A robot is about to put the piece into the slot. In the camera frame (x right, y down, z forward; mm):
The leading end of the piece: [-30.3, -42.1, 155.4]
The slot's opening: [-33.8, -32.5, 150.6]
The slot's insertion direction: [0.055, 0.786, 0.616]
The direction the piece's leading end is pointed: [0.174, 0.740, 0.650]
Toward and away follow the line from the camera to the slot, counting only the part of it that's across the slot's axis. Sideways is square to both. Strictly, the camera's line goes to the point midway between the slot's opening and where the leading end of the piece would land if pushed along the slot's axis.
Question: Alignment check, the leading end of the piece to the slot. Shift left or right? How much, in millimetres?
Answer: 5.9 mm left

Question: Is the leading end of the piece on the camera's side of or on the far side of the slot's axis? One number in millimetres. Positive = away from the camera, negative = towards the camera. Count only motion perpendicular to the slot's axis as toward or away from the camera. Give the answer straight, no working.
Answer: +8.5

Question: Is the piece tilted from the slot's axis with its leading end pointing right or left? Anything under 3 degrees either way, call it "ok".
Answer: right

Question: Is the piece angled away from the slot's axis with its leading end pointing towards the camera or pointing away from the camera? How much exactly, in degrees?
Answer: 1 degree away
